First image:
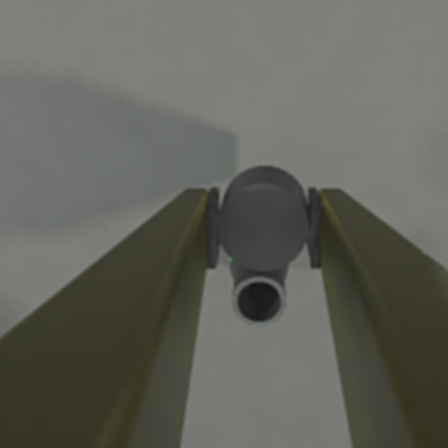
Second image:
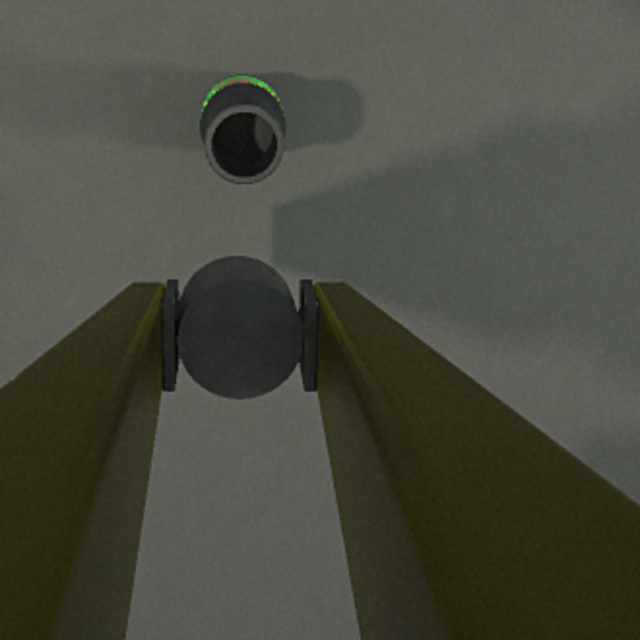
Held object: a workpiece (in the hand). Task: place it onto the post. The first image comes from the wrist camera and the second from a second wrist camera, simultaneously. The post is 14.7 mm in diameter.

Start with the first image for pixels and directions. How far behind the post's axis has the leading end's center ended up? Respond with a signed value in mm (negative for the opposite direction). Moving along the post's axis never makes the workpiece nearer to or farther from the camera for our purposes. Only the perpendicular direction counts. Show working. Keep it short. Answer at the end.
Leading end at (265, 206), post at (259, 301)
Gap along the axis ≈ 7.2 mm
Pushed straight on, it lands at (264, 197)
Its miss has a component of 104.4 px toward the viewer
Scale that way ≈ 3.55 px/mm
Offset = 104.4 / 3.55 = 29.4 mm
So: -29.4

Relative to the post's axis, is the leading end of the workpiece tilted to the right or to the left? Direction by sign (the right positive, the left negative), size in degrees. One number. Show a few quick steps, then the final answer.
Leading end at (265, 206)
10 mm back along its center line: (263, 219)
If it were straight, that would be at (265, 219)
The difference has a component of 1.8 px to the left
At about 4.24 px/mm, that's 1.8 / 4.24 = 0.4 mm
Its tail end leans asin(0.4 / 10) = 2° that way, so its leading end points to the right
So: 2

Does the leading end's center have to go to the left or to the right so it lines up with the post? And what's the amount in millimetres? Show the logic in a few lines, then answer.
Leading end at (265, 206), post at (259, 301)
Gap along the axis ≈ 7.2 mm
Pushed straight on, it lands at (264, 197)
Its miss has a component of 6.8 px to the right
Scale that way ≈ 3.78 px/mm
Offset = 6.8 / 3.78 = 1.8 mm
So: Left, 1.8 mm
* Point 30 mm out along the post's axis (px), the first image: (259, 359)
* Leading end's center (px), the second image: (236, 311)
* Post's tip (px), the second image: (244, 145)
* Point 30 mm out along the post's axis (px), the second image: (246, 174)
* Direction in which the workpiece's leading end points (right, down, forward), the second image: [-0.04, -0.25, 0.97]
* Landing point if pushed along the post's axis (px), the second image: (236, 299)

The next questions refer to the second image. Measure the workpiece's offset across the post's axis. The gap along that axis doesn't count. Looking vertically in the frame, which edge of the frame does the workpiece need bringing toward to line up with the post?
The top edge

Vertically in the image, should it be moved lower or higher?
Higher
